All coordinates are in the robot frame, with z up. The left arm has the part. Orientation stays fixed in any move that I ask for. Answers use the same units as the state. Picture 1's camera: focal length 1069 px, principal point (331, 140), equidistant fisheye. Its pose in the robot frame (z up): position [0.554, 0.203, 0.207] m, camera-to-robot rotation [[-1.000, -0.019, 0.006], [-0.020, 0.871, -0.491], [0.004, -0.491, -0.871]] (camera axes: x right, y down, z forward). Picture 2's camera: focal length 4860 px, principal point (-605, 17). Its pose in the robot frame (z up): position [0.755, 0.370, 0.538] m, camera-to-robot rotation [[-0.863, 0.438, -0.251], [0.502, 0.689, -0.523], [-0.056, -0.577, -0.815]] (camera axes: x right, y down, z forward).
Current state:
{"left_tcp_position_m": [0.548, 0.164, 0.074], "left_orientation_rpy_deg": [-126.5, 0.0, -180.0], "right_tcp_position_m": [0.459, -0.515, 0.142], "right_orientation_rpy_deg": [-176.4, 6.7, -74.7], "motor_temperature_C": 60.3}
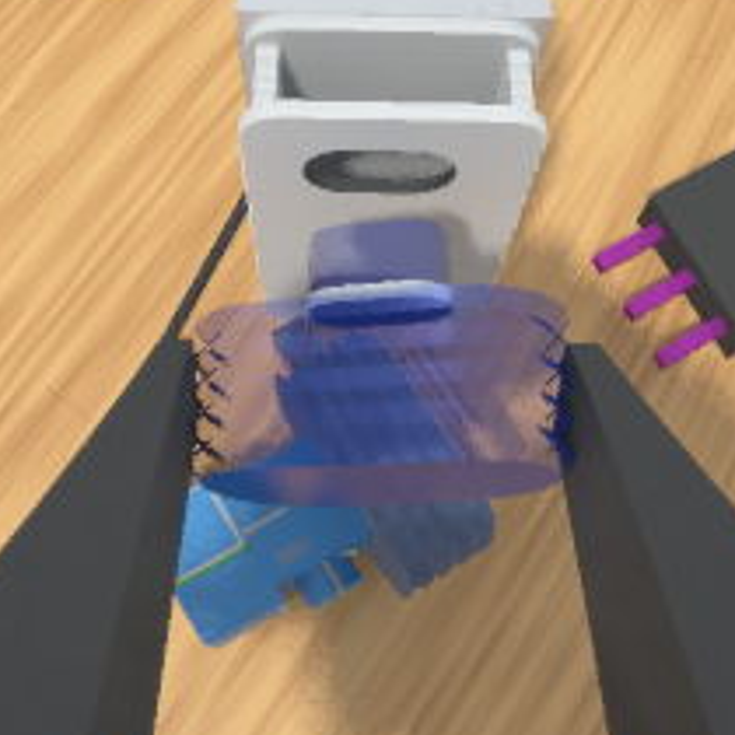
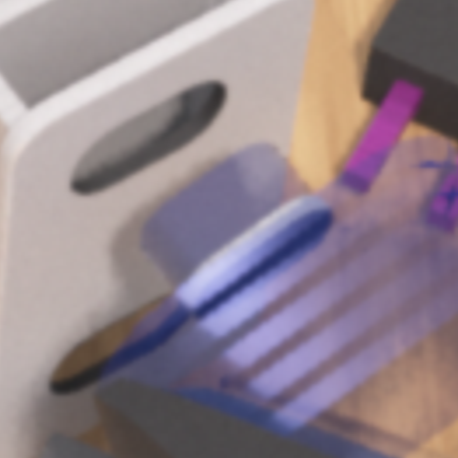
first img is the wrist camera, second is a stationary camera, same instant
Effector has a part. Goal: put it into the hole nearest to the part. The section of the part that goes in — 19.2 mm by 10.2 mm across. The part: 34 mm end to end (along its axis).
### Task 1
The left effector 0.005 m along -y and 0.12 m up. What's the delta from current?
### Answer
[0.000, -0.005, 0.120]

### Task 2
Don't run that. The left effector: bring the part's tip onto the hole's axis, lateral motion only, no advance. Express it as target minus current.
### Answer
[0.000, 0.000, -0.002]
